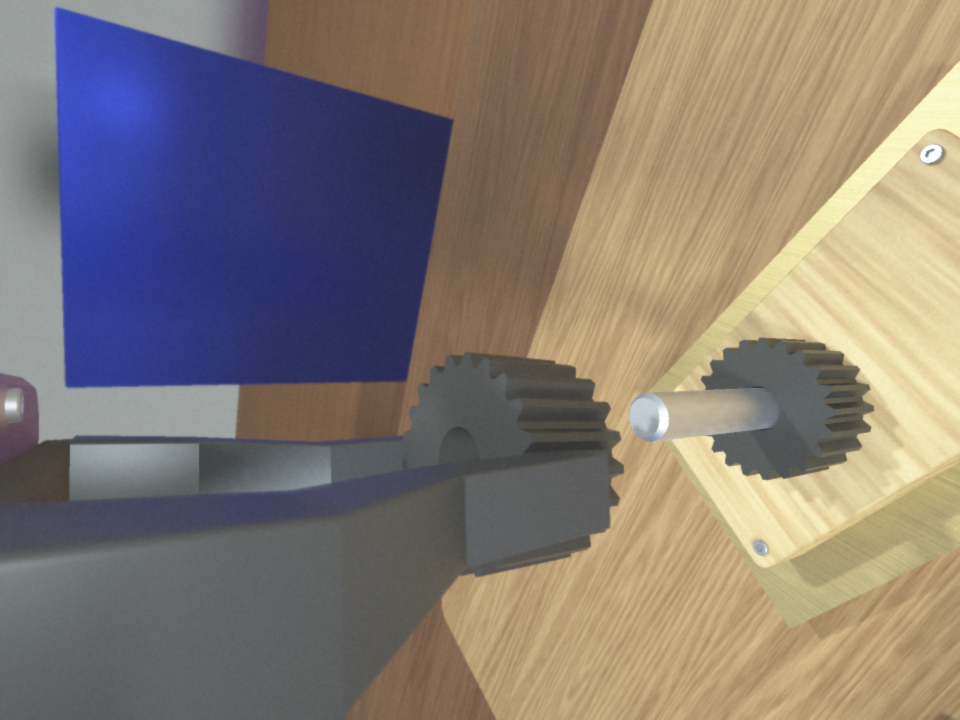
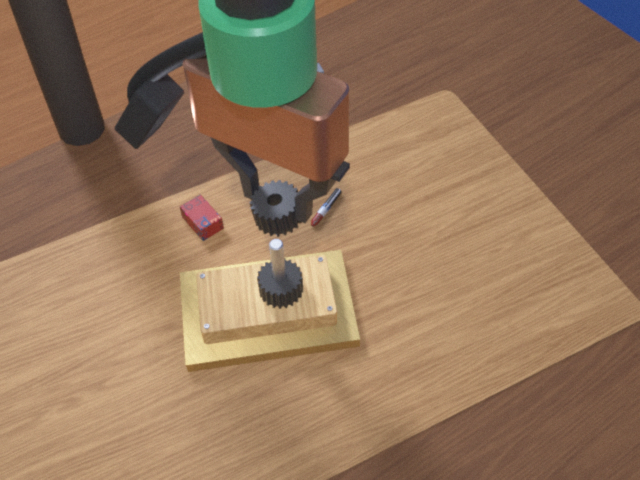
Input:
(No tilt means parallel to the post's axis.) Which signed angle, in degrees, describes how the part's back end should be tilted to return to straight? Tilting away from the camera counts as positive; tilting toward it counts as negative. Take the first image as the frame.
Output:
+5°

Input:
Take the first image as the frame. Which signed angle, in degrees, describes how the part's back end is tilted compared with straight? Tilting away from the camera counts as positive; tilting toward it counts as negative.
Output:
-5°

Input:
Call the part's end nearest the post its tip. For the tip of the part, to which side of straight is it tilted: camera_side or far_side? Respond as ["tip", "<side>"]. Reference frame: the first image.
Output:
["tip", "far_side"]

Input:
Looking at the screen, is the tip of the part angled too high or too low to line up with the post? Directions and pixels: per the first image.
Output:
Too low

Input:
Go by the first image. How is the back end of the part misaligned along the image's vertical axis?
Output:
Tilted up

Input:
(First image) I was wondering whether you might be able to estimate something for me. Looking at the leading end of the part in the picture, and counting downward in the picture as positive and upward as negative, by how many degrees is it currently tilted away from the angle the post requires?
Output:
+3°

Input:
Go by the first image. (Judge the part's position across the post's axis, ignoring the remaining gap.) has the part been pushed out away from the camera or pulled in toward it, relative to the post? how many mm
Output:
pushed out away from the camera, 2.2 mm

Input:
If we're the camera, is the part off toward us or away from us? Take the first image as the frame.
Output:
away from us

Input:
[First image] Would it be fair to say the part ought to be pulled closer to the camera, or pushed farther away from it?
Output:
pulled

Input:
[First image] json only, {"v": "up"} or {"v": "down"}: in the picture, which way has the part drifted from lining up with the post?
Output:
{"v": "down"}

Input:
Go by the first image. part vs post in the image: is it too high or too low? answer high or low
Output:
low

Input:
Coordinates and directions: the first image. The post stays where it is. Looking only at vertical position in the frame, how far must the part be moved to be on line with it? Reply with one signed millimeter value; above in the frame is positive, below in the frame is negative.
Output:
+6.1 mm
